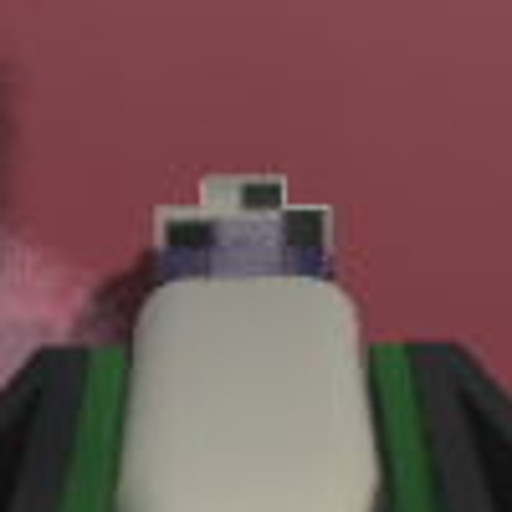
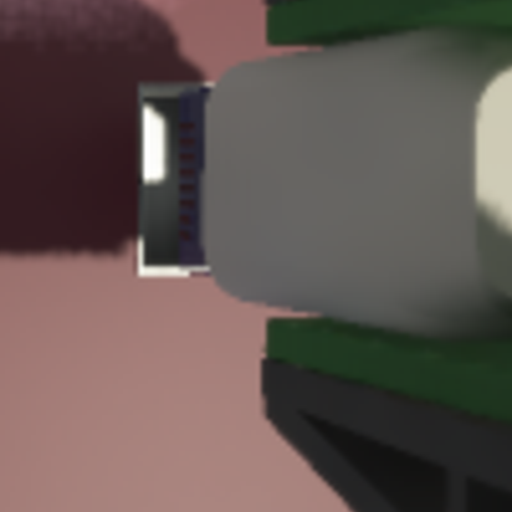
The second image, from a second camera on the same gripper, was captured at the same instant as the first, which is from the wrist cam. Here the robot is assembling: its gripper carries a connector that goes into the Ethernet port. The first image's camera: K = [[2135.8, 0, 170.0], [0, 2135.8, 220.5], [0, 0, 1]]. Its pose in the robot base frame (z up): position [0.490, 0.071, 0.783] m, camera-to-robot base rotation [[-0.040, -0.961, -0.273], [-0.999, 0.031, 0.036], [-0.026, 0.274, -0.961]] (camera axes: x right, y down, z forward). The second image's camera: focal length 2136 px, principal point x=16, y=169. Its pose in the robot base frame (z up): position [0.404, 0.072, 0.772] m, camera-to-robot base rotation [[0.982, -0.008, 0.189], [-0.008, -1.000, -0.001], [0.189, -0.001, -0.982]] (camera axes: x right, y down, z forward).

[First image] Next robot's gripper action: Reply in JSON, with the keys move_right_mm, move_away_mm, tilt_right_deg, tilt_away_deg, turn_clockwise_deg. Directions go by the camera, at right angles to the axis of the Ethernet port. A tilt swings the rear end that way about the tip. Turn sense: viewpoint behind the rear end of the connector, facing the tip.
{"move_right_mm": -0.1, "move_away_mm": -0.1, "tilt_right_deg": 0, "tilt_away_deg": 0, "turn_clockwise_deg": 0}
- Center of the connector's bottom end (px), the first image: x=246, y=291
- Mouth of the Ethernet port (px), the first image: x=243, y=257
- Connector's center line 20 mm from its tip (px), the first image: x=247, y=390
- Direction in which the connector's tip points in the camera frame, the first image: [0.03, -0.28, 0.96]
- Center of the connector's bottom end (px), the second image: x=226, y=181
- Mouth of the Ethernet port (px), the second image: x=193, y=178
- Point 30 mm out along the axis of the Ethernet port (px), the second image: x=340, y=180
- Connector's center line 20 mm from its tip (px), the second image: x=327, y=181
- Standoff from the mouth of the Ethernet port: 8.2 mm
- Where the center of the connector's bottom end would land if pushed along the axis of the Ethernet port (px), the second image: x=192, y=180
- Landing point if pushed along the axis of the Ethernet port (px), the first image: x=245, y=258
